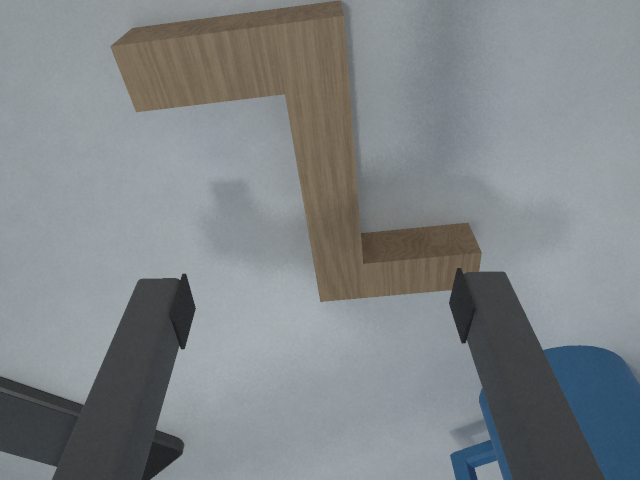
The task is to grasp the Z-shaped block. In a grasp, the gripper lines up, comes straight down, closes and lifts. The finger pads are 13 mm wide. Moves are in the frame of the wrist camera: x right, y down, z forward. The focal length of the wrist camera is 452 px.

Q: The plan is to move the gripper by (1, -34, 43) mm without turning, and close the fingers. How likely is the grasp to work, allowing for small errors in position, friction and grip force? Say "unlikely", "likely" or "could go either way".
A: likely

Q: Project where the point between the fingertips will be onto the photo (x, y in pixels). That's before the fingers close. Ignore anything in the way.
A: (324, 183)
